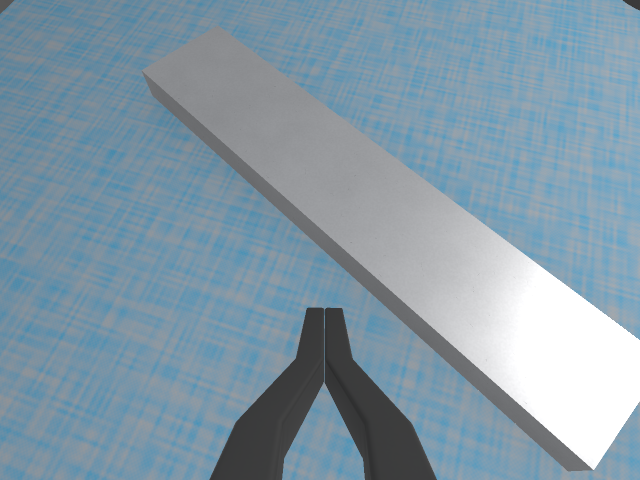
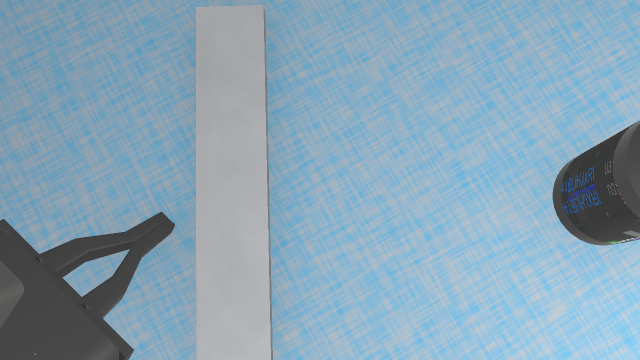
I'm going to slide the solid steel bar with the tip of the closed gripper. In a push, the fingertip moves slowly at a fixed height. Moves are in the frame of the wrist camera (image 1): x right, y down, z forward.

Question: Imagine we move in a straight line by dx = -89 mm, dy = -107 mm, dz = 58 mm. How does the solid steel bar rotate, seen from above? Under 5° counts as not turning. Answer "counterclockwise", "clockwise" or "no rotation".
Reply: no rotation

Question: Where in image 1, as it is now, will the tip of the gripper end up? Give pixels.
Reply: [133, 71]

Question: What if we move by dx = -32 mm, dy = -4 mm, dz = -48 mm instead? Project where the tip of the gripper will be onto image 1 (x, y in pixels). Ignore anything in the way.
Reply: [191, 338]

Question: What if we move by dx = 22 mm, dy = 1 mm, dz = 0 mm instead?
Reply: [388, 323]

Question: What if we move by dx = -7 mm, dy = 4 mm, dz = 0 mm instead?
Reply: [304, 332]
